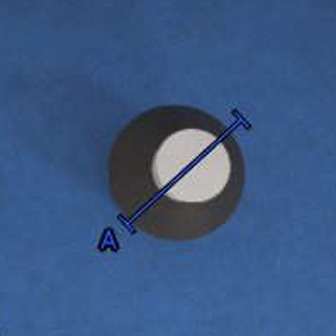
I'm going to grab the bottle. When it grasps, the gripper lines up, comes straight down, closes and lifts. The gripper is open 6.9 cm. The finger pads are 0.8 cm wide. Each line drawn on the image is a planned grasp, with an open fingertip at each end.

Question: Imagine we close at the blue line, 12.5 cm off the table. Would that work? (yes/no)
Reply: yes
